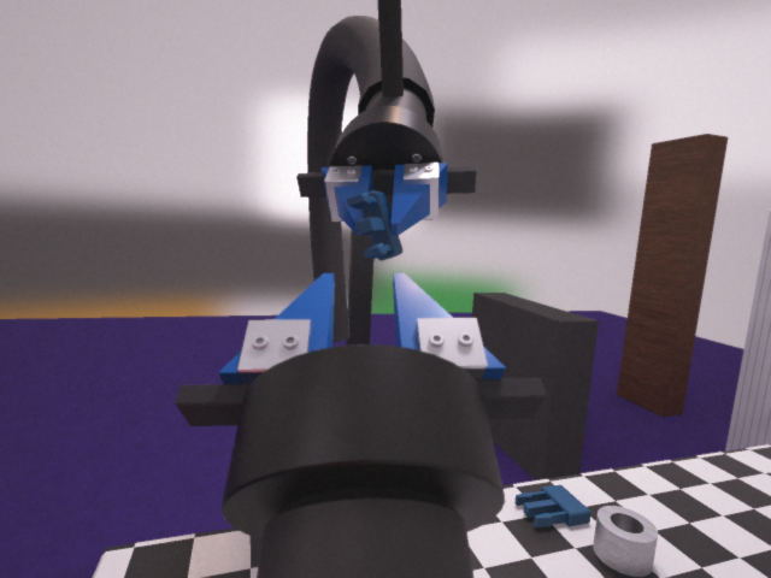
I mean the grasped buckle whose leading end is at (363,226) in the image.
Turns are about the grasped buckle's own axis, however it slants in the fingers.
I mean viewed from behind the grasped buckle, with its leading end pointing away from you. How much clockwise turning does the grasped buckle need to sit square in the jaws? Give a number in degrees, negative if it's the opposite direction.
-17
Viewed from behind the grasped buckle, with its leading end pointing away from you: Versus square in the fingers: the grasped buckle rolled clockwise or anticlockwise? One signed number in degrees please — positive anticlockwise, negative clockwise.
-17
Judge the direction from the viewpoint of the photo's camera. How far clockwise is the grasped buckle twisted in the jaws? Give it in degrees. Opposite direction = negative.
-17
